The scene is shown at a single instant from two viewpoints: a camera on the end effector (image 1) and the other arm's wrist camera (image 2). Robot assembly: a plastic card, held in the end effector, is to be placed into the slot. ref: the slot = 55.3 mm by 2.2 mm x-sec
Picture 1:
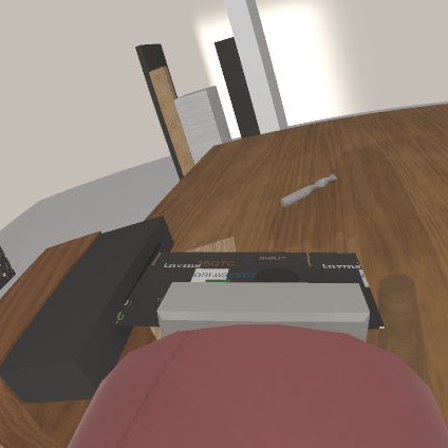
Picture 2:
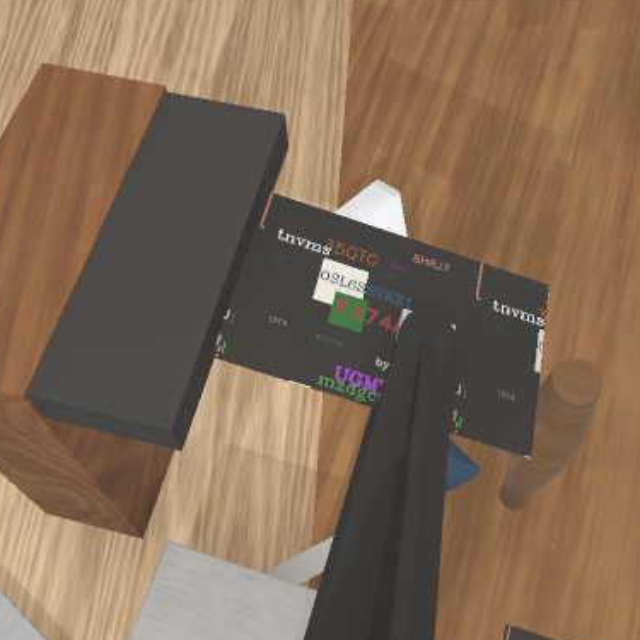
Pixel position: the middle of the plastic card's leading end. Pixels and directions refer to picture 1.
[138, 283]

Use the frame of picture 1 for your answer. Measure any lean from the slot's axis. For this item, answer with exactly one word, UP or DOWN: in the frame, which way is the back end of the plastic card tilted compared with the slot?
DOWN

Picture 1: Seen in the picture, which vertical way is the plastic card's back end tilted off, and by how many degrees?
Down, 12°

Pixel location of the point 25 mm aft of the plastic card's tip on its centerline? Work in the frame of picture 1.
[201, 283]

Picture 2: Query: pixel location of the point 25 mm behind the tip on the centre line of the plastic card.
[329, 297]

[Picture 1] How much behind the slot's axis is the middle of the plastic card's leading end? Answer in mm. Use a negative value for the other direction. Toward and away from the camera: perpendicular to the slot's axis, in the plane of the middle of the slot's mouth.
-8.2

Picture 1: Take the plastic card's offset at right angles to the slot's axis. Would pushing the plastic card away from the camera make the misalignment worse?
No

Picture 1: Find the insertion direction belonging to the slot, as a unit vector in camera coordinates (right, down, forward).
[-0.97, 0.19, 0.14]

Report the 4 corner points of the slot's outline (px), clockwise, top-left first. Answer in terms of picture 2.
[275, 159], [275, 164], [216, 331], [215, 327]

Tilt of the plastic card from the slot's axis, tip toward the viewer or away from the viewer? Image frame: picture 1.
Toward

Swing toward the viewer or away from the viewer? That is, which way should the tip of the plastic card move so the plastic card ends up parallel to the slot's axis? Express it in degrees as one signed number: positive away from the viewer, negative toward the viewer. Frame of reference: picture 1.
+7

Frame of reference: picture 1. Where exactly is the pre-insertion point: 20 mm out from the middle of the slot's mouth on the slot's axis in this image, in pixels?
[188, 262]

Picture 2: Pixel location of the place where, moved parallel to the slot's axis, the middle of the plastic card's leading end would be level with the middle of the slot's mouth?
[237, 267]

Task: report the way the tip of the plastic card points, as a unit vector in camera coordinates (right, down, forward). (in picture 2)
[-0.95, -0.31, -0.07]

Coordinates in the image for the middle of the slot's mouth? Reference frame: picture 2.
[247, 241]

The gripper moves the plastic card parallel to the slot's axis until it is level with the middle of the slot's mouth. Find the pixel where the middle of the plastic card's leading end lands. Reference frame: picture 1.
[135, 283]

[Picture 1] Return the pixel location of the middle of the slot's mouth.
[143, 272]

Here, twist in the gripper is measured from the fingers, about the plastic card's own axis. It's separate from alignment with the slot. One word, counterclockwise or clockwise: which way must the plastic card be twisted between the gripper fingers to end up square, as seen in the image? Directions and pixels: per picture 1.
clockwise

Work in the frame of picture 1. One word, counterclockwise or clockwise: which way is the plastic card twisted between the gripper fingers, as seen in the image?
counterclockwise

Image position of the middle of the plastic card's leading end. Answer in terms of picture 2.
[240, 268]

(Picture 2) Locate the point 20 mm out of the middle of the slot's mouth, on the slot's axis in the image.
[318, 256]

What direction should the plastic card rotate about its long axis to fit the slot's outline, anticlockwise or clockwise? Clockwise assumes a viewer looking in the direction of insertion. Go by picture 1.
Anticlockwise

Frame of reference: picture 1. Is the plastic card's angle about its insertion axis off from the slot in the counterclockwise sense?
No.

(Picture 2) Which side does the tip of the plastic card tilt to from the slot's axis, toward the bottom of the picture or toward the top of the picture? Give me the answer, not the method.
Up

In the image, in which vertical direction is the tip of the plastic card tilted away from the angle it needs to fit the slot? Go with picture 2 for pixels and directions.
Up
